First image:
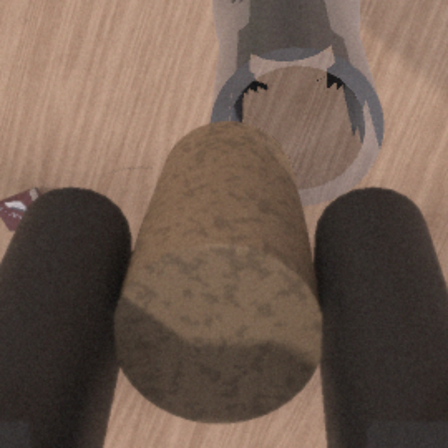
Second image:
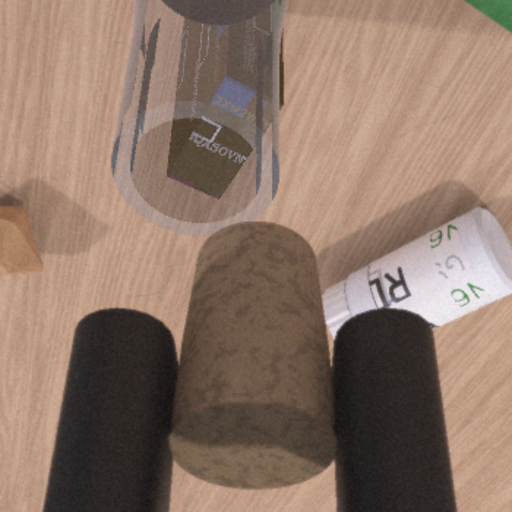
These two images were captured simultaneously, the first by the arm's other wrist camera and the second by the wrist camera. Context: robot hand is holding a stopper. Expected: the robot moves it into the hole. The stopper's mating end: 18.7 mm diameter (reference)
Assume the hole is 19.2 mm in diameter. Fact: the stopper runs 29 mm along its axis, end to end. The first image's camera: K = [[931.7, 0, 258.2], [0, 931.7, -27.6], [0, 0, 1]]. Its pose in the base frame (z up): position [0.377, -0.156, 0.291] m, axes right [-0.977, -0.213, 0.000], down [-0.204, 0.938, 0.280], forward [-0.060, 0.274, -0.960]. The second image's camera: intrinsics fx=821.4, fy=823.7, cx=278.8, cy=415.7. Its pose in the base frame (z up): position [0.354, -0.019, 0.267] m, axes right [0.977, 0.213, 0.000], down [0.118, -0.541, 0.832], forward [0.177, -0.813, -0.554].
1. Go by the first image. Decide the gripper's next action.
Shift the stopper 9.2 mm right and 1.4 mm farther from the camera. Then guide it straight in.
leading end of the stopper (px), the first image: (228, 181)
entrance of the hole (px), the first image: (297, 129)
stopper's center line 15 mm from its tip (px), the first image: (223, 250)
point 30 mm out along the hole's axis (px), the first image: (307, 249)
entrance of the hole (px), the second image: (196, 174)
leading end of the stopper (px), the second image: (257, 266)
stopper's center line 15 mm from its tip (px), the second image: (255, 353)
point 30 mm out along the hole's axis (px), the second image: (182, 333)
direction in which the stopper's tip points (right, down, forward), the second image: [0.00, -0.83, 0.55]
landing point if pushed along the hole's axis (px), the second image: (258, 180)
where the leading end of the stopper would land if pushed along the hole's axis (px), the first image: (231, 121)
